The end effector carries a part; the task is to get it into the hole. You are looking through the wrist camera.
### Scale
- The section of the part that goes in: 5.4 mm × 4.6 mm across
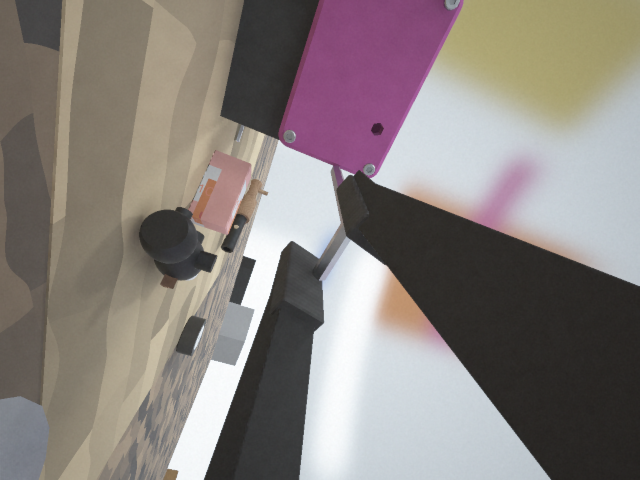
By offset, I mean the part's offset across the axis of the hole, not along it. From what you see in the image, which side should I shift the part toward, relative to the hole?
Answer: The right

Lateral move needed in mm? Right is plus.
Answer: 18.1 mm

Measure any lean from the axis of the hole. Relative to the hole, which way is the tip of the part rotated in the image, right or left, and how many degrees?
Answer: Left, 2 degrees

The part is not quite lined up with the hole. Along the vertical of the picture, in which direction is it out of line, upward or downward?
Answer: Downward
